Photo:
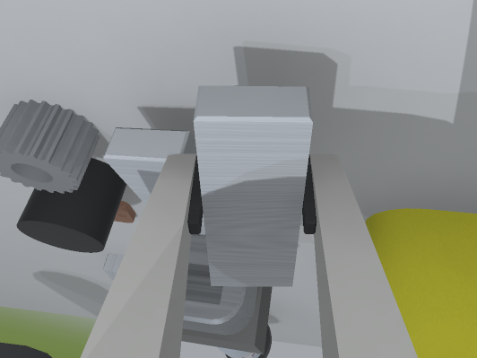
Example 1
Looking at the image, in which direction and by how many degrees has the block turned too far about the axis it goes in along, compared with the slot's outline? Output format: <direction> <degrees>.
counterclockwise 10
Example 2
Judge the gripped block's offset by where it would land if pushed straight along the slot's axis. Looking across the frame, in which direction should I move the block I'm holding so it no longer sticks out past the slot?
To the left.
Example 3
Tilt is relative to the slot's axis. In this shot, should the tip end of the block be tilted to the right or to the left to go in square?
It should be tilted to the right.
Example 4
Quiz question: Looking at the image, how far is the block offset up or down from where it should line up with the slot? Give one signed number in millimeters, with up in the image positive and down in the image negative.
-2.9 mm
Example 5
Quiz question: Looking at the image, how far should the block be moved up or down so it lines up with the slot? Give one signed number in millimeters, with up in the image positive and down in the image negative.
+2.9 mm
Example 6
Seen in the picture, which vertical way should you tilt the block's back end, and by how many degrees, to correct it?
Down, 9°
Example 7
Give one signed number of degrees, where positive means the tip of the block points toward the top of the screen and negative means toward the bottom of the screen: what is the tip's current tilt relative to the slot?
-9
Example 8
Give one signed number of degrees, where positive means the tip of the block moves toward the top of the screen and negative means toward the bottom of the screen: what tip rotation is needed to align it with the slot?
9
